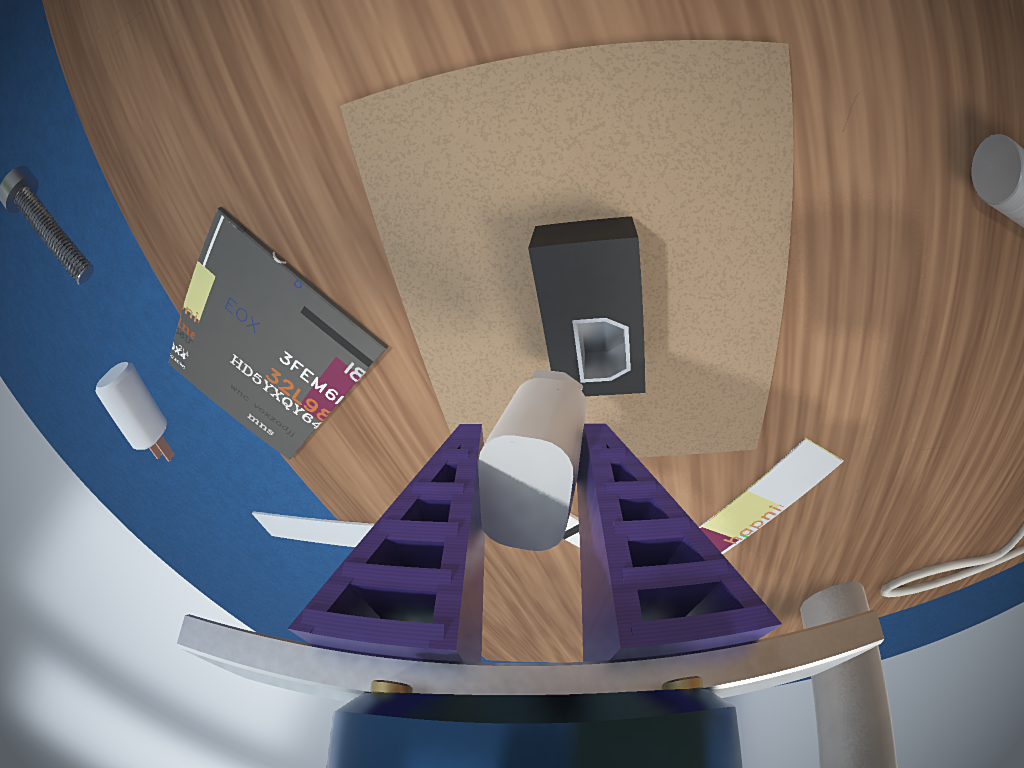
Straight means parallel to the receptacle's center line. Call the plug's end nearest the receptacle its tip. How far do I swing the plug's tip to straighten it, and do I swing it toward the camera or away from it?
18°, toward the camera
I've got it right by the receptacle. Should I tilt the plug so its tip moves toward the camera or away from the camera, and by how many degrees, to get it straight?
Tip toward the camera, 18°
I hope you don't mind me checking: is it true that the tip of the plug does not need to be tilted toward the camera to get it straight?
No
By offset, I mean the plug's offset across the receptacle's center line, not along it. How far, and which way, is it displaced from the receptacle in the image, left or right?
11 mm left
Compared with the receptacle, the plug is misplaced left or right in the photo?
Left
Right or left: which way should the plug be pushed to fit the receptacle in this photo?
It should be pushed to the right.
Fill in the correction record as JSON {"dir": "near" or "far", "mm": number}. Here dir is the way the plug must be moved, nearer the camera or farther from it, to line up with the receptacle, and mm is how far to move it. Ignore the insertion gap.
{"dir": "near", "mm": 5}
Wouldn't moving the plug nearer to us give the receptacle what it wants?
Yes
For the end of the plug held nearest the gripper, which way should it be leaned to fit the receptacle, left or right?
right
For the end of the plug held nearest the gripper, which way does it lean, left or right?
left
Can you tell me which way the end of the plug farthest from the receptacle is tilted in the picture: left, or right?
Left
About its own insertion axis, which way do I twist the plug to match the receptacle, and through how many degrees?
Counterclockwise, through 11 degrees.
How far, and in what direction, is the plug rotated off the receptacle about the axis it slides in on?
11 degrees clockwise
